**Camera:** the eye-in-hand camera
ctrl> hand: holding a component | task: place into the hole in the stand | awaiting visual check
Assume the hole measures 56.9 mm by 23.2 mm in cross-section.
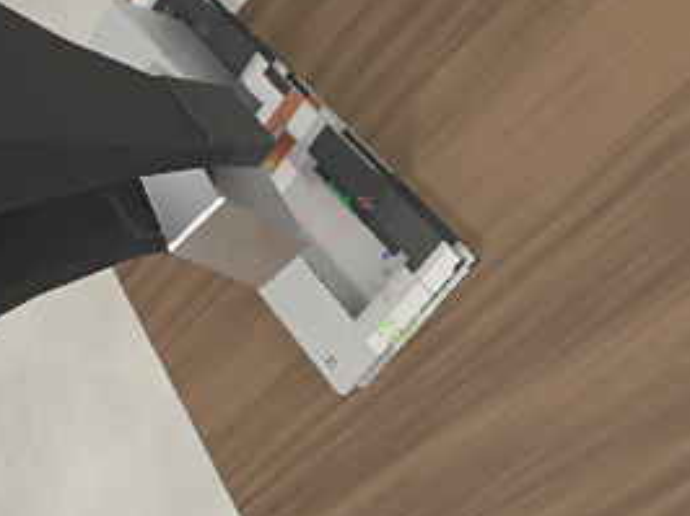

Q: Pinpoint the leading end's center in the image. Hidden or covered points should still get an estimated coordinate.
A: (248, 196)
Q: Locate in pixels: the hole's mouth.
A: (313, 216)
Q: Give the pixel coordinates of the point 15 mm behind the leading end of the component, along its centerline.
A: (209, 175)
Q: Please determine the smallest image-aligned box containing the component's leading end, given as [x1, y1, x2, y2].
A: [197, 120, 308, 285]
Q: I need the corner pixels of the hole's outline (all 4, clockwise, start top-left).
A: (277, 120), (406, 258), (353, 321), (234, 180)
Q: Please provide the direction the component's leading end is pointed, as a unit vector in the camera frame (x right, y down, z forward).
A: [0.55, 0.37, 0.75]
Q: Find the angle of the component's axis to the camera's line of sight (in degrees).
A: 45.1°
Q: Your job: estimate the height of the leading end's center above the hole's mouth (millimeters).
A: 23 mm
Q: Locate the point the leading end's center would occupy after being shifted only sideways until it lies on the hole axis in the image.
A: (262, 214)
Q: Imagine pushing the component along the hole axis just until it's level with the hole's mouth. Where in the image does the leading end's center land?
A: (299, 199)
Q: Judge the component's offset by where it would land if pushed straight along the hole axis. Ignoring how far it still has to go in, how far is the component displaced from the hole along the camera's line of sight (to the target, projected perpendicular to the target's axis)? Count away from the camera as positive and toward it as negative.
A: +5 mm
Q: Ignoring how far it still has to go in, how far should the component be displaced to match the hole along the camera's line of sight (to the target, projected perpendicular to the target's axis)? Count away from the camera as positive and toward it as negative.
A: -5 mm
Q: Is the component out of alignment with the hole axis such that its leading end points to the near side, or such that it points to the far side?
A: Near side
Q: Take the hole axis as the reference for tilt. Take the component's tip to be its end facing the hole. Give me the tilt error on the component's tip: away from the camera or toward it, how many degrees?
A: Toward the camera, 3.1°
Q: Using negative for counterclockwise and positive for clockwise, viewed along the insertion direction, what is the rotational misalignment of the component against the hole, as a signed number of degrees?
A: +3.7°
